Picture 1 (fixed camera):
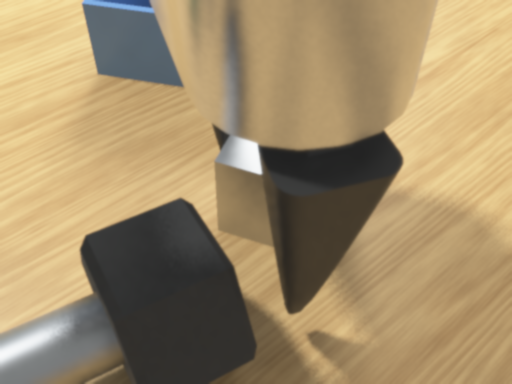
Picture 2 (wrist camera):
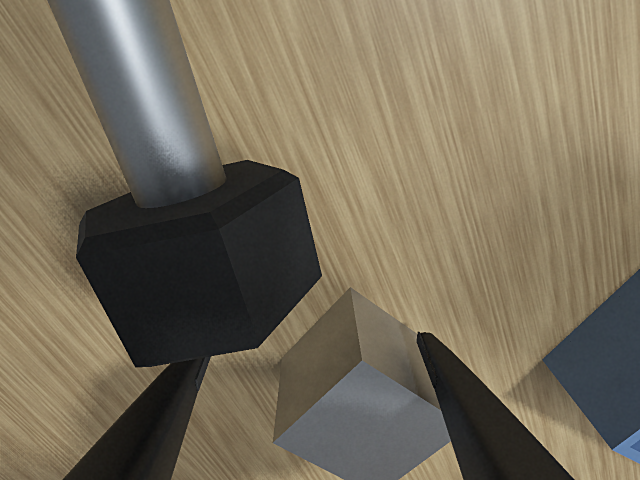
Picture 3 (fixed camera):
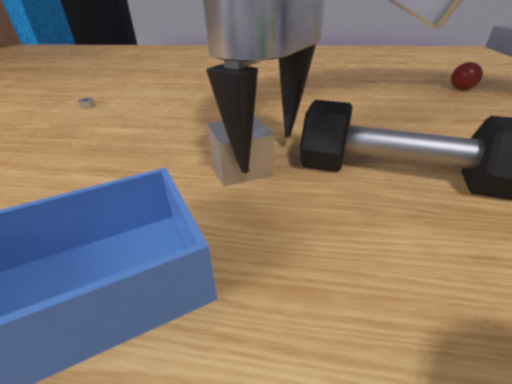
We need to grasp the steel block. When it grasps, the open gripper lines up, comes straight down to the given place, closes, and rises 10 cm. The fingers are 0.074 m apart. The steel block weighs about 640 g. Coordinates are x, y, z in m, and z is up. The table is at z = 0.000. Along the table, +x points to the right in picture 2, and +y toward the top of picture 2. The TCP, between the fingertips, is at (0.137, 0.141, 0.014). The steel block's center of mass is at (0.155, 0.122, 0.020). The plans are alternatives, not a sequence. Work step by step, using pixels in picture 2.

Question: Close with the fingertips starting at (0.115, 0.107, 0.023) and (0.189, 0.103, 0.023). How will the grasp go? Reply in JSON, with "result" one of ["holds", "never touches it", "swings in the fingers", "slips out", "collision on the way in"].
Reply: Open fingertips: (260, 423) and (450, 428)
Their height above the table: 0.023 m
Way in: clear.
The fingers overlap it by 0.017 m from their tips.
They meet a corner or a slope.
That's too steep for friction to hold.
Answer: {"result": "slips out"}

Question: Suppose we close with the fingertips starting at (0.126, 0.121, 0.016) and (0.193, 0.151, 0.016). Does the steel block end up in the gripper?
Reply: Open fingertips: (286, 382) and (475, 317)
Their height above the table: 0.016 m
Way in: a finger hits the steel block at (279, 436).
Answer: No.
